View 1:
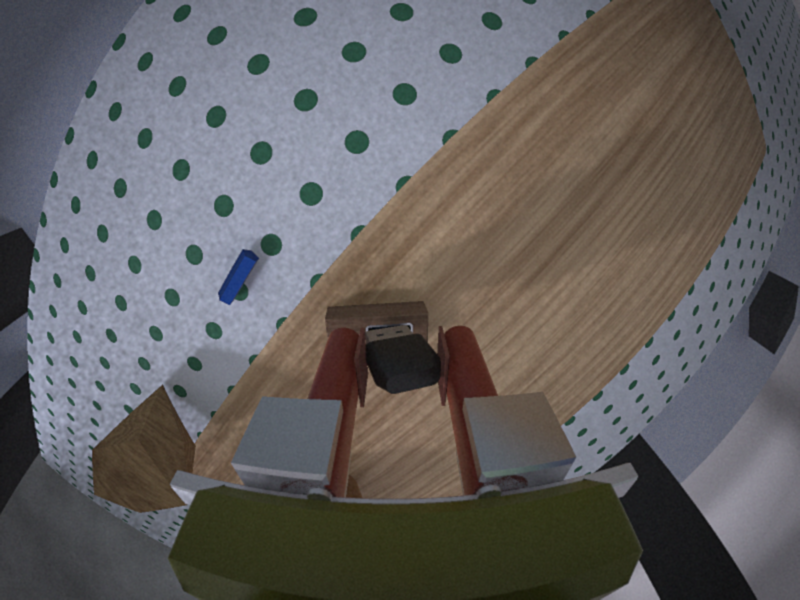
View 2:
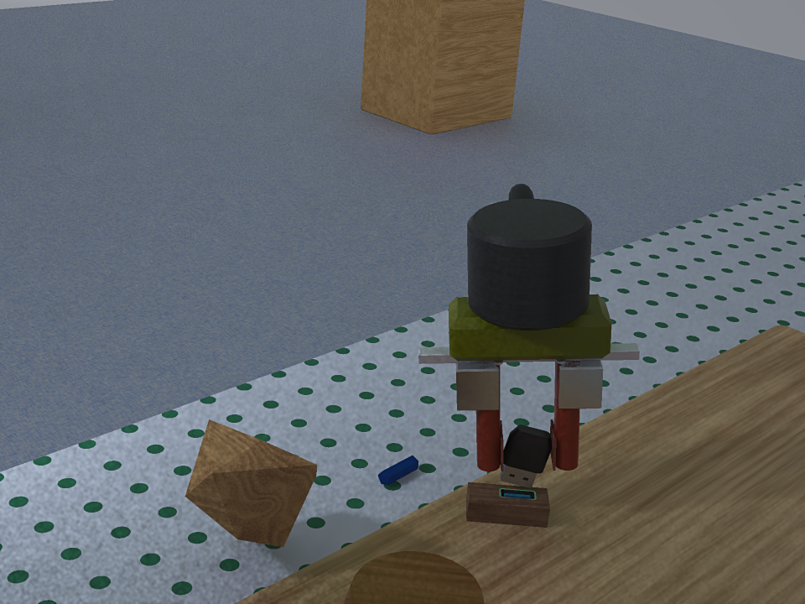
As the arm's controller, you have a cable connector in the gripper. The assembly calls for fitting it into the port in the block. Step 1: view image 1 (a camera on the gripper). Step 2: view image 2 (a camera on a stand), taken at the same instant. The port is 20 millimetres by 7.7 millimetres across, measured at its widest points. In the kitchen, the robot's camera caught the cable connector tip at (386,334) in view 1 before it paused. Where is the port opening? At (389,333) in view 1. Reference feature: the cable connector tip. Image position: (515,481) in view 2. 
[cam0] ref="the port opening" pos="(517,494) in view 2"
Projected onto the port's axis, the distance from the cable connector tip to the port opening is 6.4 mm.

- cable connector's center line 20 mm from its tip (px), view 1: (400,357)
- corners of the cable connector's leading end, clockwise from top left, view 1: (364,331), (407,324), (407,337), (366,344)
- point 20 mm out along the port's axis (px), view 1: (393,357)
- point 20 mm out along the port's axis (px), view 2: (521,465)
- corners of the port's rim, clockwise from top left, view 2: (500,489), (534,491), (534,499), (501,496)
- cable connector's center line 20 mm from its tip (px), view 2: (525,453)
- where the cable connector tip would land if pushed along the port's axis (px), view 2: (514,490)
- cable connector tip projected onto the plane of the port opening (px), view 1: (385,327)
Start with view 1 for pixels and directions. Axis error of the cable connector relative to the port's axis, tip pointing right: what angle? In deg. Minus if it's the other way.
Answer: -11.3
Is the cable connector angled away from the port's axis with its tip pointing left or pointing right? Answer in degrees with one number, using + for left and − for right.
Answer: 11.3
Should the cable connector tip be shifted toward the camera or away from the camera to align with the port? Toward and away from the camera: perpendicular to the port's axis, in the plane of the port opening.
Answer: away
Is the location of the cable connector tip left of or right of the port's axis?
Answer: left
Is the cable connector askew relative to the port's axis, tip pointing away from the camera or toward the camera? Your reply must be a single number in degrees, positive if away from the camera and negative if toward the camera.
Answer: 0.2
